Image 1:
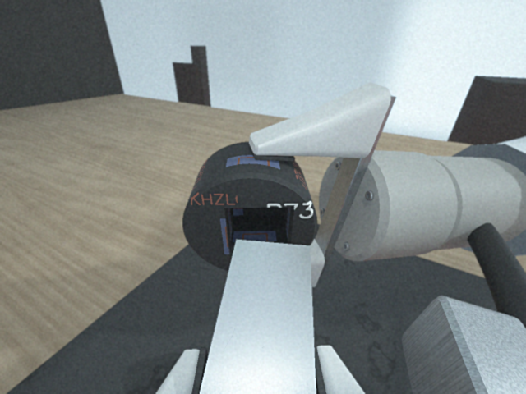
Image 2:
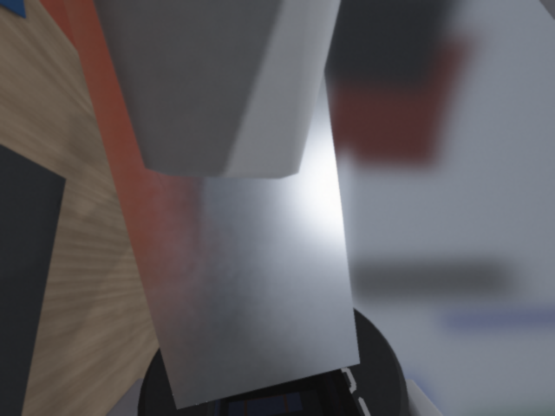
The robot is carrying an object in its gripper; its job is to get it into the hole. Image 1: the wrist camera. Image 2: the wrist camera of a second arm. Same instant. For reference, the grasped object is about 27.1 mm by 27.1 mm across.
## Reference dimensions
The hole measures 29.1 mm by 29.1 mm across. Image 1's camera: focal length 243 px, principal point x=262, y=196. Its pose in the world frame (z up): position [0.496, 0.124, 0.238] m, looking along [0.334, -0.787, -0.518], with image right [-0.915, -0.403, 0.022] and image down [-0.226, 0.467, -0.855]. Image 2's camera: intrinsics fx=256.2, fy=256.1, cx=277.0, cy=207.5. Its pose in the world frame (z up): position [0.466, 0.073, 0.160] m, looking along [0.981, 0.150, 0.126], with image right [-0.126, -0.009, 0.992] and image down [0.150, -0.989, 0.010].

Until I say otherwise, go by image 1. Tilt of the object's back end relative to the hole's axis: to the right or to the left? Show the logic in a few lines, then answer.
Tip at x=271, y=262
30 mm back along its center line: x=264, y=345
If it were straight, that would be at x=277, y=341
The difference has a component of 13.9 px to the left
At about 3.23 px/mm, that's 13.9 / 3.23 = 4.3 mm
Its back end leans asin(4.3 / 30) = 8° that way, so its tip points to the right
=> Left
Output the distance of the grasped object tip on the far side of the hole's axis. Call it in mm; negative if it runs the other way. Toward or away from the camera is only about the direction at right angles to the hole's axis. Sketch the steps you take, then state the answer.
Image 1: tip at x=271, y=262, hole at x=259, y=233
Image 2: tip at x=264, y=329, hole at x=275, y=364
Let g be the gap along the axis, d the offset away from image 1's camera, and s the offset to the right in image 1
s ≈ 4.6 mm
In image 1 it looks 11.9 mm out along the axis: 0.69 g + 0.72 d - 0.02 s = 11.9
In image 2 it looks -1.9 mm across the axis (right is positive): -0.99 d + 0.15 s = -1.9
Solving: g = 14.6 mm, d = 2.6 mm
=> 2.6
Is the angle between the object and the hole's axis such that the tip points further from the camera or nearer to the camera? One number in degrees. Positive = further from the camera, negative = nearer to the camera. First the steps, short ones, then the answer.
If it were straight, the object would be seen about 50° from end-on
It's seen about 57° from end-on
Its back end leans 57 - 50 = 7° further from the camera, so its tip points nearer to the camera
=> -7
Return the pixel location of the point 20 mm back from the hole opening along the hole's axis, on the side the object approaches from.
x=260, y=269
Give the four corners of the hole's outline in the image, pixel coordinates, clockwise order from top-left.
x=224, y=207, x=294, y=207, x=289, y=254, x=229, y=255
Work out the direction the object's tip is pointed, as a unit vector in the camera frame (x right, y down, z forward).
[0.11, -0.67, 0.74]
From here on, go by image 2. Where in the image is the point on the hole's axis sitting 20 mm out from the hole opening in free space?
x=273, y=290
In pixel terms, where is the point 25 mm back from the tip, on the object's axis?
x=241, y=206
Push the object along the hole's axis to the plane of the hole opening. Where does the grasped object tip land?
x=267, y=385
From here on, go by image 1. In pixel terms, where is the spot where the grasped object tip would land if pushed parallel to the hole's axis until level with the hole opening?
x=270, y=236
